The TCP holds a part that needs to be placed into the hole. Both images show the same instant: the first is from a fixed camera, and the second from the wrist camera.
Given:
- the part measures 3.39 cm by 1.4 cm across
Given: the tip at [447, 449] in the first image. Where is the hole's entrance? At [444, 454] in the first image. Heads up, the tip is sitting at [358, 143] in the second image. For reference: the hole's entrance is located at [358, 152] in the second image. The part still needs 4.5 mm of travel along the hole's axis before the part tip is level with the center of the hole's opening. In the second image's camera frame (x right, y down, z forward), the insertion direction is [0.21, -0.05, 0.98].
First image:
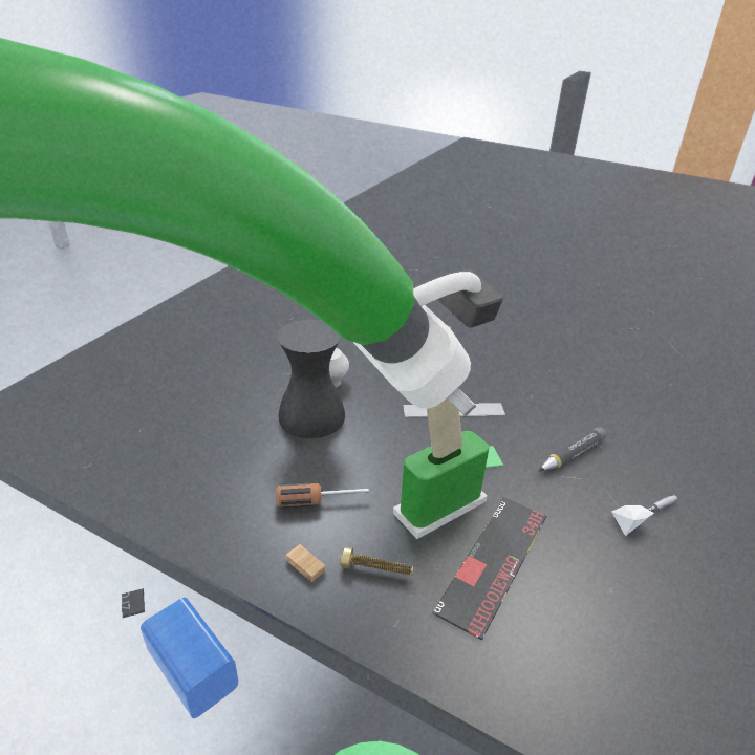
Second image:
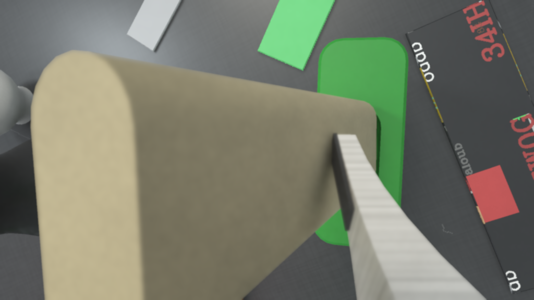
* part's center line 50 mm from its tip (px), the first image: [442, 403]
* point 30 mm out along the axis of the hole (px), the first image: [447, 430]
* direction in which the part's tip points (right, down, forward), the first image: [0.15, 0.89, 0.43]
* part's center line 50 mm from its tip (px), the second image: [319, 156]
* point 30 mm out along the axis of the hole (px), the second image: [361, 156]
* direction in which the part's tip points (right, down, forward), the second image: [0.44, -0.09, 0.89]
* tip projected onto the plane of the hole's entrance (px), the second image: [357, 143]
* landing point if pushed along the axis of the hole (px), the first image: [447, 452]
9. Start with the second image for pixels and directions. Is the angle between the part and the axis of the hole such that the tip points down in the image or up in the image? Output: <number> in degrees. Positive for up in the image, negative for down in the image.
3
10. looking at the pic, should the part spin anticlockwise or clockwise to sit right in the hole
clockwise
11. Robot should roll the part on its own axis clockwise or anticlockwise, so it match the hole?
clockwise
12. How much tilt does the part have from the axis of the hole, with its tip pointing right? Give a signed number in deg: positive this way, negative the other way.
14
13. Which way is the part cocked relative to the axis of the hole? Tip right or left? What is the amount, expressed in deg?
right, 14°
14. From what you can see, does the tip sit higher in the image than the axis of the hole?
yes
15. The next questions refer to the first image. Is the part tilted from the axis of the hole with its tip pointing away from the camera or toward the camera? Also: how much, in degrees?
toward, 8°
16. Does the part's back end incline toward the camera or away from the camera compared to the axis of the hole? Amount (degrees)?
away, 8°
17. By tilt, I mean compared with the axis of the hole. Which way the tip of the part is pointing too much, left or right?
It points too much to the right.
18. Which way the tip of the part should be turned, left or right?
It should be turned to the left.
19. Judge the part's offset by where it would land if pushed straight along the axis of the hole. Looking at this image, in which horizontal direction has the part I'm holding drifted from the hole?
To the right.
